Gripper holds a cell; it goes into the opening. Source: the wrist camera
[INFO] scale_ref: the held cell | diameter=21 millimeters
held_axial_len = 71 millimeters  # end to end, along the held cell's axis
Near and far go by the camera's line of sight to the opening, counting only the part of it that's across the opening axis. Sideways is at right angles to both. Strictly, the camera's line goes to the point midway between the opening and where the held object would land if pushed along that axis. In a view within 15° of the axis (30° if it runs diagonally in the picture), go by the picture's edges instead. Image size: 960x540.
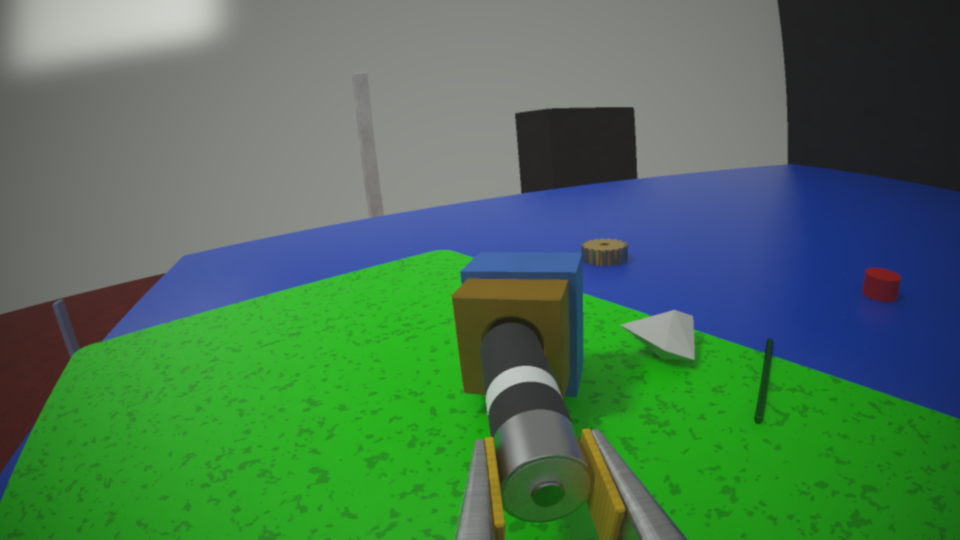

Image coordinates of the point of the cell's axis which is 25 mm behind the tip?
(519, 387)
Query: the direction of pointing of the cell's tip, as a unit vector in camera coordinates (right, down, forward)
[-0.06, -0.28, 0.96]
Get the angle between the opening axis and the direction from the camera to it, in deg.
31°
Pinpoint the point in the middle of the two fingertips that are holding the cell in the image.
(536, 457)
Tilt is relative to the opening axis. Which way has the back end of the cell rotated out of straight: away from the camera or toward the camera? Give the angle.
Toward the camera, 11°
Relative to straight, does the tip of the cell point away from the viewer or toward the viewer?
away
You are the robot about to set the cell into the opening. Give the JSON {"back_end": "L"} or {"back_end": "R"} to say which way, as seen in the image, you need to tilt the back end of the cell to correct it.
{"back_end": "L"}
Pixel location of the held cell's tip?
(509, 350)
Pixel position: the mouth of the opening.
(513, 346)
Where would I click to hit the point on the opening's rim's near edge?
(525, 322)
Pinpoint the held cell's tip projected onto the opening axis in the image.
(509, 353)
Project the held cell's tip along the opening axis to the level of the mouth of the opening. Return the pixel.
(513, 343)
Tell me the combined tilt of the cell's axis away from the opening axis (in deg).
21°
